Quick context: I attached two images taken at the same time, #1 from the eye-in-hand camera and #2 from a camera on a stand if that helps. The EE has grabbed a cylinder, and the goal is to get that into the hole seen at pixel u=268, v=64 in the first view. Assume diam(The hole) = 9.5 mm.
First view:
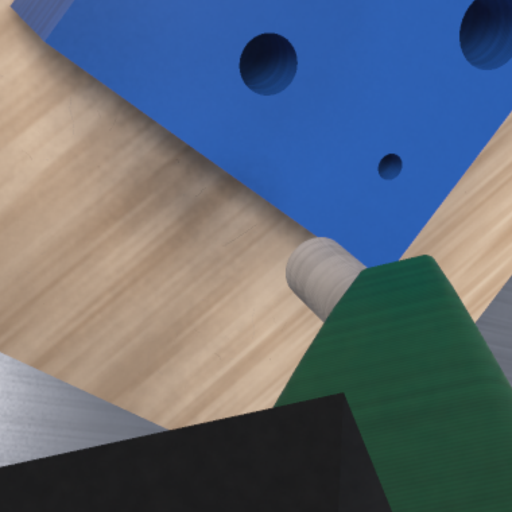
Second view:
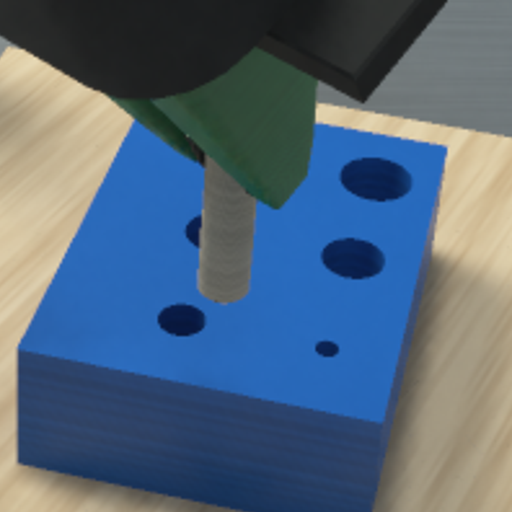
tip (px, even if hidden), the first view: (313,265)
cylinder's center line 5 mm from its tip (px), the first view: (328,279)
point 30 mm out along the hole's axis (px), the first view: (355,113)
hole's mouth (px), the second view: (181,319)
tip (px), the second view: (223,289)
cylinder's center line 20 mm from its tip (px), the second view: (230,199)
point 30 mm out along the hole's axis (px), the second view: (189,196)
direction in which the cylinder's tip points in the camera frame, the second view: [-0.08, 0.84, 0.54]
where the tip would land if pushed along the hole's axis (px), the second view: (215,398)
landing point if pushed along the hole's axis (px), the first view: (247,205)
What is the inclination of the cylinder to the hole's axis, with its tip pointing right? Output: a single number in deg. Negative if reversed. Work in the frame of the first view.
0
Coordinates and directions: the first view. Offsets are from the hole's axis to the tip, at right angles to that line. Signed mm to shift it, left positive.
-5 mm
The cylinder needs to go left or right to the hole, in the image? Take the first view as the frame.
Right
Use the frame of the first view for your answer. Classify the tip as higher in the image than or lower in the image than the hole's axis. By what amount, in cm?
lower, 2.2 cm
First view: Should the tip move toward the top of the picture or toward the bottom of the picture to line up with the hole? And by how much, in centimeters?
up, 2.2 cm
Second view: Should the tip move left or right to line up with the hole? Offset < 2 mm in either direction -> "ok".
left
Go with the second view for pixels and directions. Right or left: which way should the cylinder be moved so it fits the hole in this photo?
left
